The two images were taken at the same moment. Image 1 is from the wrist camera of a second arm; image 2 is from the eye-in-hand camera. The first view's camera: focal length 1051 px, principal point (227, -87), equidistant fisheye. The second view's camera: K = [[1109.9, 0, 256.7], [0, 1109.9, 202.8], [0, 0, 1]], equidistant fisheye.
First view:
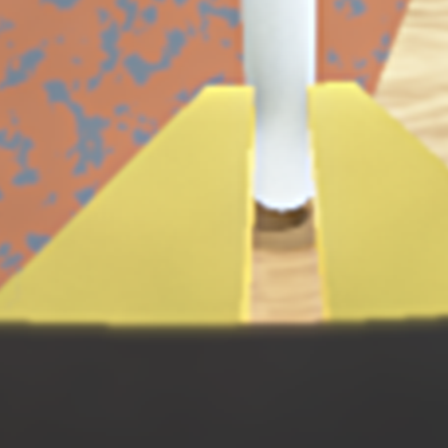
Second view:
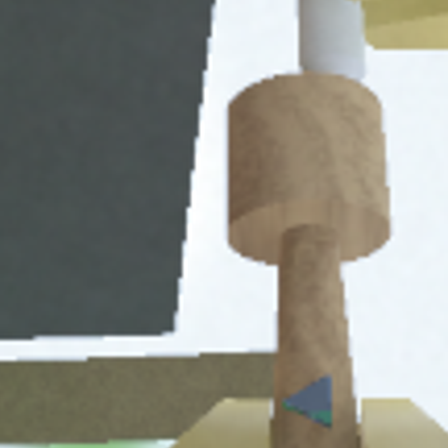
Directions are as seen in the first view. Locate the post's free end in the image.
(283, 200)
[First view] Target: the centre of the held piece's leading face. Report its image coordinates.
(274, 215)
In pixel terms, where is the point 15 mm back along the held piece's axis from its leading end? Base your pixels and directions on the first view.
(276, 314)
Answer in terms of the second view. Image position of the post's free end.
(334, 84)
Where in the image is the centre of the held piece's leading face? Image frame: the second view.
(304, 112)
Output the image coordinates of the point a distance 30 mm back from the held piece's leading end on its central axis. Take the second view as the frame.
(313, 350)
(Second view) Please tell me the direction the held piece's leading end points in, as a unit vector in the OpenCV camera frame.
[-0.01, -0.90, 0.44]
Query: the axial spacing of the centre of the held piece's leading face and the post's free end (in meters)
0.0039 m
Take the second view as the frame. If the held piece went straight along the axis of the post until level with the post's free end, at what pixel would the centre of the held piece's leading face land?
(303, 85)
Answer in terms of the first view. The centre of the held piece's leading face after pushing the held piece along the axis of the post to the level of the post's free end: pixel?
(273, 188)
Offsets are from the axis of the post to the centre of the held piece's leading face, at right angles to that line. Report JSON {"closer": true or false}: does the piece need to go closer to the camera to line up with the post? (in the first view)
{"closer": true}
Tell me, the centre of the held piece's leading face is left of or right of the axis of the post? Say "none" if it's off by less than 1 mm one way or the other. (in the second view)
left
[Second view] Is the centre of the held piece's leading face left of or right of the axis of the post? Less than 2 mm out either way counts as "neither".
left
